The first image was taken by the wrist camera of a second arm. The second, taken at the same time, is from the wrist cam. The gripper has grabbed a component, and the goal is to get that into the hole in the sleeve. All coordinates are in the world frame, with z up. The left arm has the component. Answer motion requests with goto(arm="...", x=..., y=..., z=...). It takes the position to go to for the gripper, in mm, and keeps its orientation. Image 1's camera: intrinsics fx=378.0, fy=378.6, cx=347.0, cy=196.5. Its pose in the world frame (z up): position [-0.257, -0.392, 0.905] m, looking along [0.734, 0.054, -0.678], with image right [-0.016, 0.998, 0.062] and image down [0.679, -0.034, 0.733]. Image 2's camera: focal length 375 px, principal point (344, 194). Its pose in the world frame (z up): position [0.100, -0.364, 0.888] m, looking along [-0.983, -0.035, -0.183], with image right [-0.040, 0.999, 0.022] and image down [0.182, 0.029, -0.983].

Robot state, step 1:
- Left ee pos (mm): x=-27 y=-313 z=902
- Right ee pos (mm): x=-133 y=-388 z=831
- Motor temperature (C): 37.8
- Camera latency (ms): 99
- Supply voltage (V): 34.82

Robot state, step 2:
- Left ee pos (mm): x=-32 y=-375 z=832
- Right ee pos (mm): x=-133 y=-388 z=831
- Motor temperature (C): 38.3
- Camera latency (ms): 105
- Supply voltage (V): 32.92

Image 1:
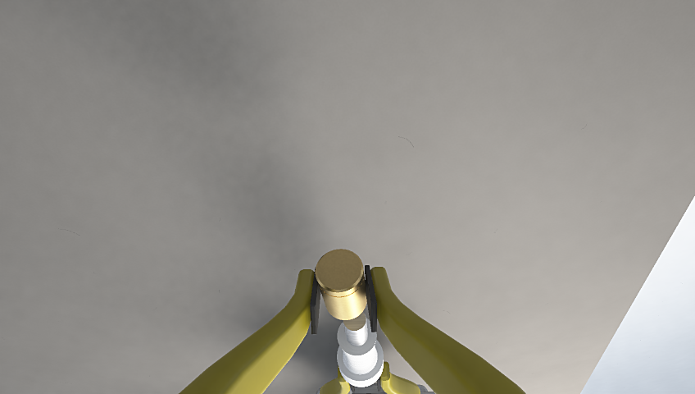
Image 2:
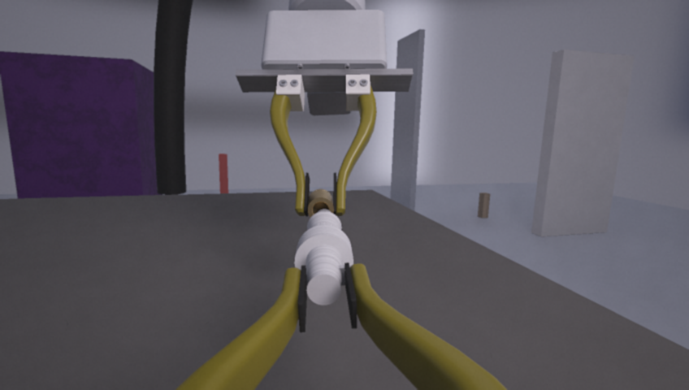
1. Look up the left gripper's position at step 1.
x=-27 y=-313 z=902
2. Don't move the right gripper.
goto(arm="right", x=-133, y=-388, z=831)
